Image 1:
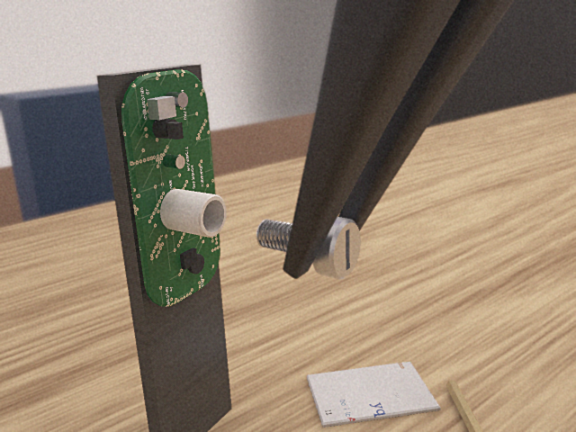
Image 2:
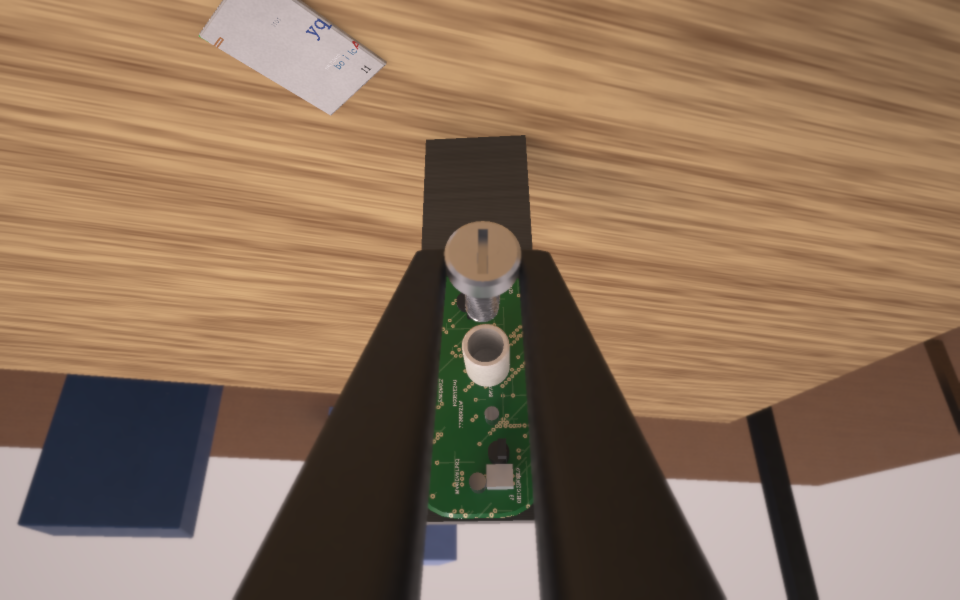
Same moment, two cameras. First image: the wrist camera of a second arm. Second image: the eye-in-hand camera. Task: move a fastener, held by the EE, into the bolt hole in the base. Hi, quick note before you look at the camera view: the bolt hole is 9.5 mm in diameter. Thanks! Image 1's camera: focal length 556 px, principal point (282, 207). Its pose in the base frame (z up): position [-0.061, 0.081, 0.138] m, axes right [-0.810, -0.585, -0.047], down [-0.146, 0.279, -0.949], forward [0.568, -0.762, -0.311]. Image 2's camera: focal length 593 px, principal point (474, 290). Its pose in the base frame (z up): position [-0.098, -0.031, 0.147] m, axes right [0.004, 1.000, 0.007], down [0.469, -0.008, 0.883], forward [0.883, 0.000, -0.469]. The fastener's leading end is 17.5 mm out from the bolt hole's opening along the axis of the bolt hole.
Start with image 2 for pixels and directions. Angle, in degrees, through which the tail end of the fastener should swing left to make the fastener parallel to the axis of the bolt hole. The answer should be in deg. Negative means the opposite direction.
+3

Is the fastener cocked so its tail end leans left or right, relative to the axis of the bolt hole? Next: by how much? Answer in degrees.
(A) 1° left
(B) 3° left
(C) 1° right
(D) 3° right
D

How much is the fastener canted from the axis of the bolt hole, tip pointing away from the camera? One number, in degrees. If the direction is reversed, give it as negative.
+1

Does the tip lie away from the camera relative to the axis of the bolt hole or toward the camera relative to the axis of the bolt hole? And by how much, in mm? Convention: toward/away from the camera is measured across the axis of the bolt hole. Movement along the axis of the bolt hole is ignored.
Away, 2 mm

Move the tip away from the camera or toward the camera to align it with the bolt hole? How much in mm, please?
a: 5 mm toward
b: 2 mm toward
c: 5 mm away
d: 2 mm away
b
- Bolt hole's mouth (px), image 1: (213, 216)
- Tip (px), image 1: (264, 232)
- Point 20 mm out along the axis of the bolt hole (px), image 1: (271, 226)
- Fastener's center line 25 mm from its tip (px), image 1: (344, 249)
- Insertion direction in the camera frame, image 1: [-0.84, -0.13, 0.52]
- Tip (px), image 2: (482, 307)
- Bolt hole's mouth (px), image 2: (485, 345)
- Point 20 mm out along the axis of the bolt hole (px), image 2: (481, 311)
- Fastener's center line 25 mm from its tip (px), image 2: (482, 253)
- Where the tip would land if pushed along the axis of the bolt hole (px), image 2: (485, 337)
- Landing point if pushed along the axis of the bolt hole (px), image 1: (214, 223)
